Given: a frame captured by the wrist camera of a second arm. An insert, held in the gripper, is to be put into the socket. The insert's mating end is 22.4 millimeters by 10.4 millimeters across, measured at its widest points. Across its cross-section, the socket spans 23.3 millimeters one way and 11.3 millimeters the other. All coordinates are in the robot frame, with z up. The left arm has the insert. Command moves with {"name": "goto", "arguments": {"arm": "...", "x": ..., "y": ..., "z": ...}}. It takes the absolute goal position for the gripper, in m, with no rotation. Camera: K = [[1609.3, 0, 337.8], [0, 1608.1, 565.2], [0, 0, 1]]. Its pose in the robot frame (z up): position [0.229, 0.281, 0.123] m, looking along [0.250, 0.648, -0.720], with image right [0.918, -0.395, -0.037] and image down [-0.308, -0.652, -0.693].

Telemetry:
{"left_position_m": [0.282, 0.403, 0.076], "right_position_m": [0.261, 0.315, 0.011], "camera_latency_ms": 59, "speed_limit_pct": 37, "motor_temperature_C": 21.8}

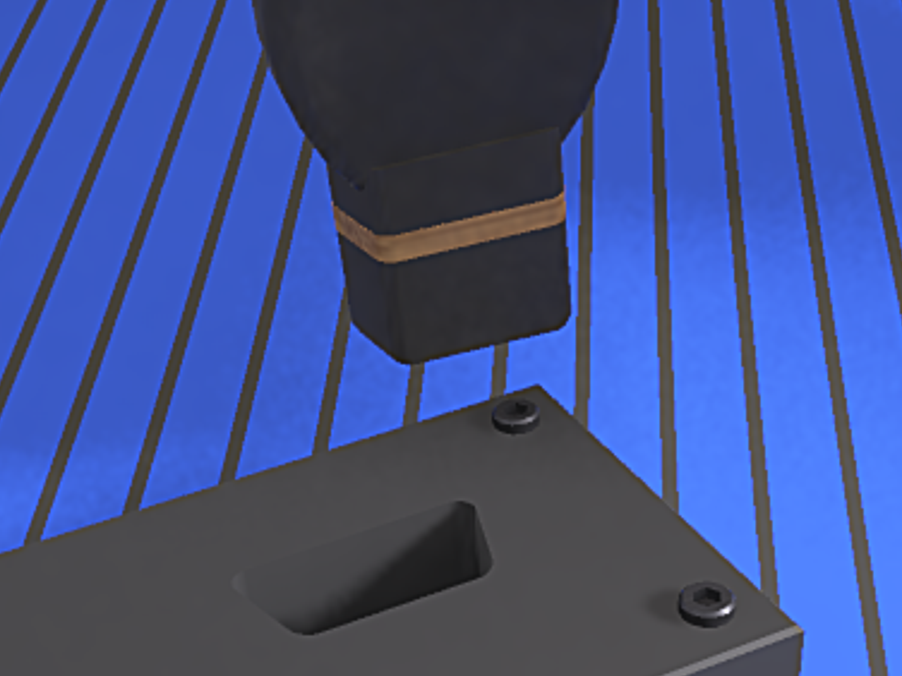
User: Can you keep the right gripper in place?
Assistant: {"name": "goto", "arguments": {"arm": "right", "x": 0.261, "y": 0.315, "z": 0.011}}
